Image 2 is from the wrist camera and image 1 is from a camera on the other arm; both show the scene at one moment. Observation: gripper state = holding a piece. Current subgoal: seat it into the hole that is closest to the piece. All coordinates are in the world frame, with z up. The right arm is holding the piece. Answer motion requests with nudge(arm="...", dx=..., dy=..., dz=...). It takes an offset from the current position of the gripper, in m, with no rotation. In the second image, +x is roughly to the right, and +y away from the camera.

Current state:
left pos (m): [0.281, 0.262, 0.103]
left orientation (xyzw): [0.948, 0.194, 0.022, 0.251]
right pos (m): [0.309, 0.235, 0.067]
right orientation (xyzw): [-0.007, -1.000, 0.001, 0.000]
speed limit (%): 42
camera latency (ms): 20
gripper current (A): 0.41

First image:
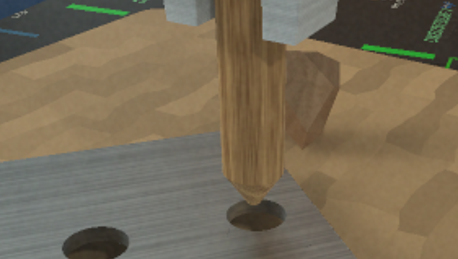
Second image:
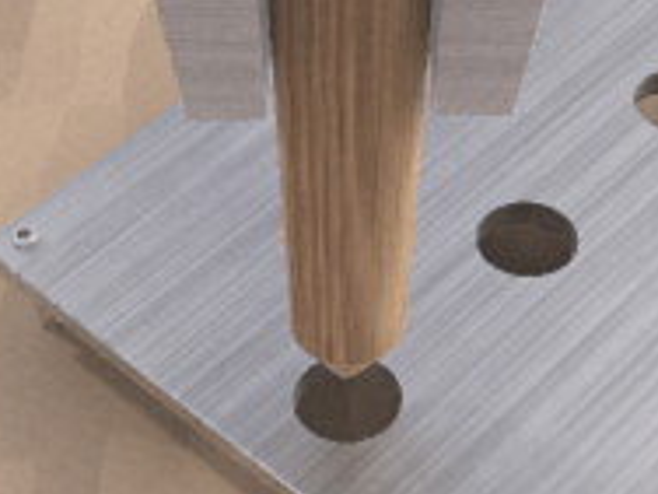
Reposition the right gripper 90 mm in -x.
nudge(arm="right", dx=-0.090, dy=0.000, dz=0.000)
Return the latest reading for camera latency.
20 ms
